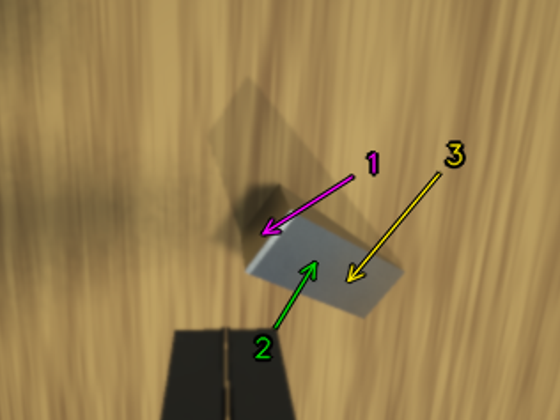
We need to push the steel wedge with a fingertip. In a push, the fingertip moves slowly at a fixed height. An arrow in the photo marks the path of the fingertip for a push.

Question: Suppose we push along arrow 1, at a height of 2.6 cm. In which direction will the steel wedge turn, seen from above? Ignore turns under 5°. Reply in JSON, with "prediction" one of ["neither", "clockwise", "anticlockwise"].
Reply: {"prediction": "anticlockwise"}
